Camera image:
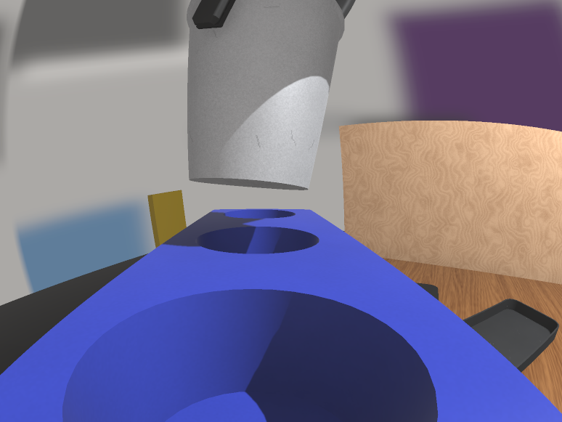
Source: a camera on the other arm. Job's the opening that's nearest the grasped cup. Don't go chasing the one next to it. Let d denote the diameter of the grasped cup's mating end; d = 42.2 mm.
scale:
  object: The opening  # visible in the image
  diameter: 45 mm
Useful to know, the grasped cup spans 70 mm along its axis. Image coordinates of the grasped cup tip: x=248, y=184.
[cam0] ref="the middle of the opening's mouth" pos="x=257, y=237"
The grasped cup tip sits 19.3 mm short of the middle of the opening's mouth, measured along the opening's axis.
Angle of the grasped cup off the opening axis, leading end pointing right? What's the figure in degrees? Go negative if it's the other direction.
-5.1
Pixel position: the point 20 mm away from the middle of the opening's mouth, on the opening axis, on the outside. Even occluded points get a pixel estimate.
x=257, y=182
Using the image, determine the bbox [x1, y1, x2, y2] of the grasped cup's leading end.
[189, 177, 308, 190]
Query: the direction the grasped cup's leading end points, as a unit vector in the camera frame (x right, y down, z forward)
[-0.09, 0.97, 0.22]
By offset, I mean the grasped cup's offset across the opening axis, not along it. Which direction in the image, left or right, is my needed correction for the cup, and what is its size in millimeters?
Right, 3.0 mm
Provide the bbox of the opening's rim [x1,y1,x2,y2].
[195, 226, 319, 253]
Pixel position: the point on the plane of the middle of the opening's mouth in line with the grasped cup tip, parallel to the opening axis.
x=249, y=236
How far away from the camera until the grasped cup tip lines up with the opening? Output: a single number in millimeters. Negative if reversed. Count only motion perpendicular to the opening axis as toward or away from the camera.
-0.4
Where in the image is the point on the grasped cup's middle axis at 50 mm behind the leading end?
x=261, y=59
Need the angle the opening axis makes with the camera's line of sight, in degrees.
77.7°
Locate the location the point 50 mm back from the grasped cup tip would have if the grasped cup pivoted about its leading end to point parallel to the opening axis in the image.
x=249, y=54
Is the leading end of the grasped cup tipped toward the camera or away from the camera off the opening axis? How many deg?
toward, 4.4°
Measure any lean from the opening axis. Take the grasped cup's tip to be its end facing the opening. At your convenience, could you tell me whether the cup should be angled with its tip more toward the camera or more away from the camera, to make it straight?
Away
